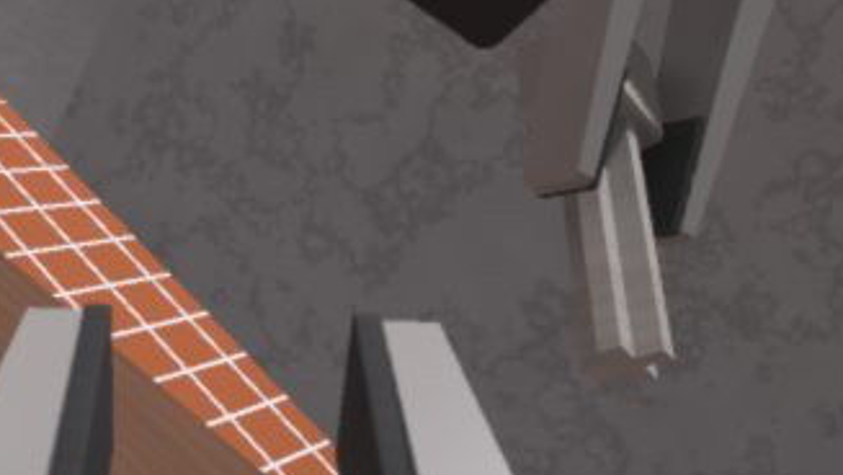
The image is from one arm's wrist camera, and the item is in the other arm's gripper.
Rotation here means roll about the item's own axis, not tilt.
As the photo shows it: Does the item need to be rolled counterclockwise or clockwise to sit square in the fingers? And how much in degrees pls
counterclockwise, 14°
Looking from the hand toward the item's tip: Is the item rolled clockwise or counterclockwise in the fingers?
counterclockwise
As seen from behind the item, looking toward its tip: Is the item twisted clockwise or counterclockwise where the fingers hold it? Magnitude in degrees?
counterclockwise, 14°
